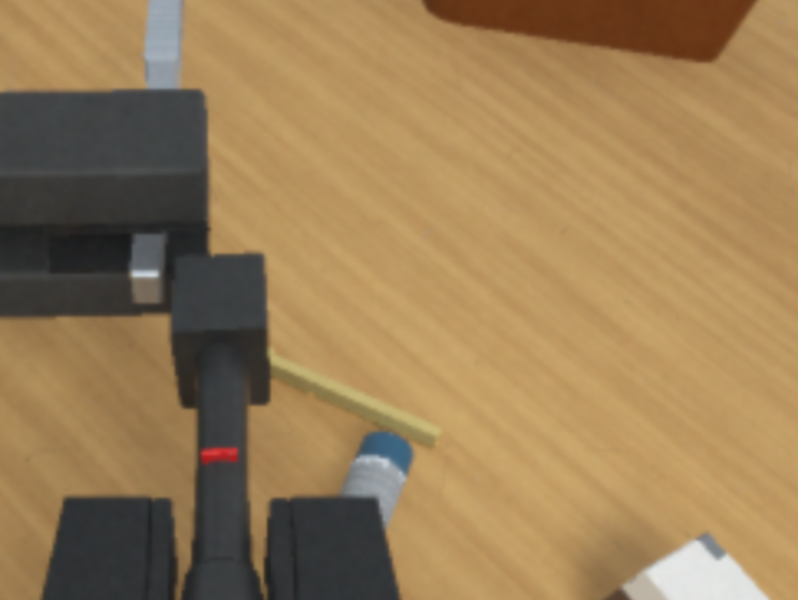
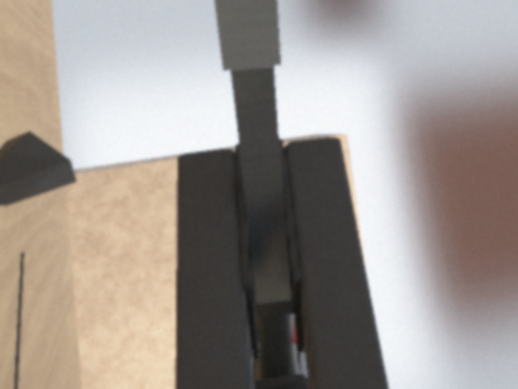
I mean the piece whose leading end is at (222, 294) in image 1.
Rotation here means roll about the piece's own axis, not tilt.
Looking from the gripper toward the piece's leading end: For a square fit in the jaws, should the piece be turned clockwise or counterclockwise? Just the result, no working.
Clockwise

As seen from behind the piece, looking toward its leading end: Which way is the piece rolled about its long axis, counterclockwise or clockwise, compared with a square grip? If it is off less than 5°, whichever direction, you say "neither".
neither

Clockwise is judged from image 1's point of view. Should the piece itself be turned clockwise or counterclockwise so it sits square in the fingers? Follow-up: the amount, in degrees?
4° clockwise

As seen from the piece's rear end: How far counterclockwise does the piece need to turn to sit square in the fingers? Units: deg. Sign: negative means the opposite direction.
-4
